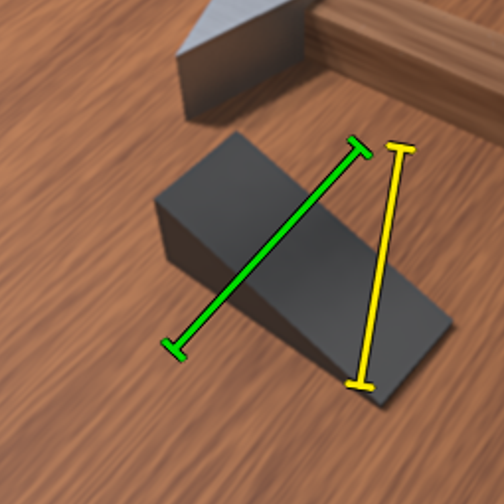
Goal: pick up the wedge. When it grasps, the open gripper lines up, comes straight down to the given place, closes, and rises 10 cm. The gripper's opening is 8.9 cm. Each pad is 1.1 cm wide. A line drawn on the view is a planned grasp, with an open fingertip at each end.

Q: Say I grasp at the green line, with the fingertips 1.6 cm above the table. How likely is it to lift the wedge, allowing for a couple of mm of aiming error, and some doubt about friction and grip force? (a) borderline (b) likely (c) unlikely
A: b
